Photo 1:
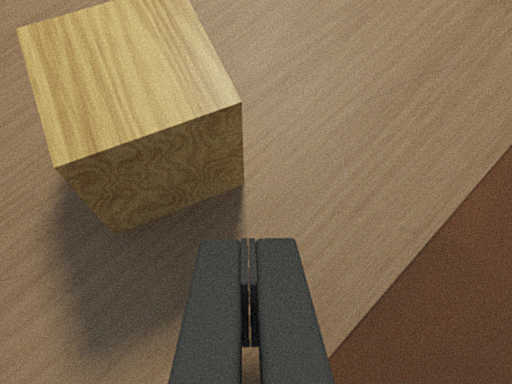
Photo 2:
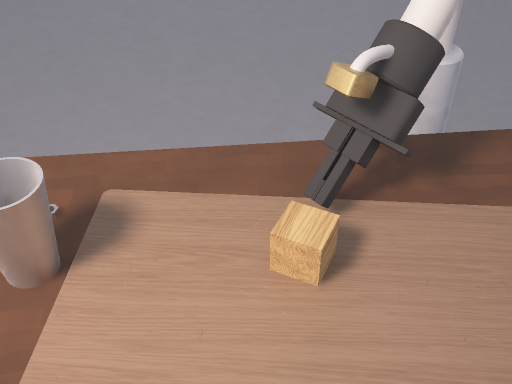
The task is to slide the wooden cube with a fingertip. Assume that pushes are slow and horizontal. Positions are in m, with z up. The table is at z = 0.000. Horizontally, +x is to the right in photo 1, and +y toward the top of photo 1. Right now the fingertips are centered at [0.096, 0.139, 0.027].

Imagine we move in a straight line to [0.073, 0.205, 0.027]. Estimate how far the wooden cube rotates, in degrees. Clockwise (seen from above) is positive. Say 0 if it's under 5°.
-30
